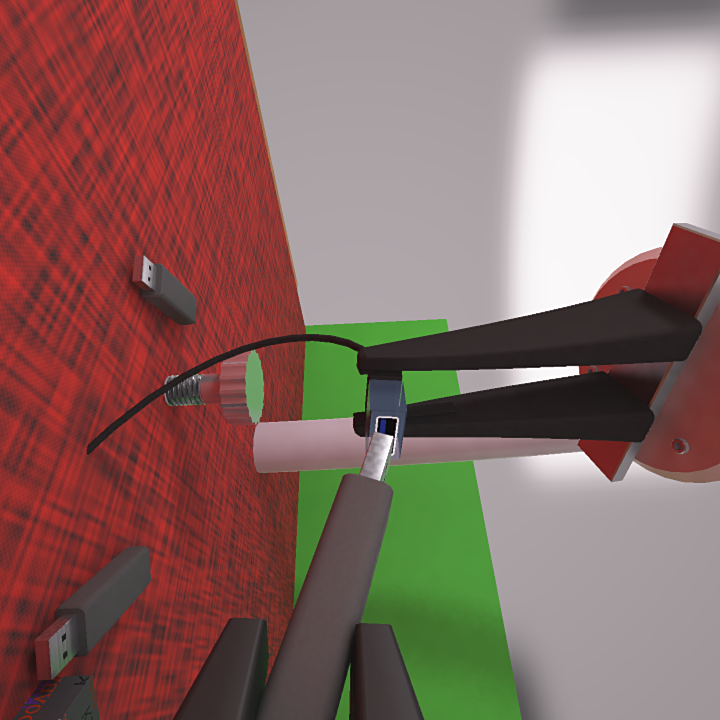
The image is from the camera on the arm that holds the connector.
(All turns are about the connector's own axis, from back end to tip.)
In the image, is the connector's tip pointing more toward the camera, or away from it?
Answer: Away

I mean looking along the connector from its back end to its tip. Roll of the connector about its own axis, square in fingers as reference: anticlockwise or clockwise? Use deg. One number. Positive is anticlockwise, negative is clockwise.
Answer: +2
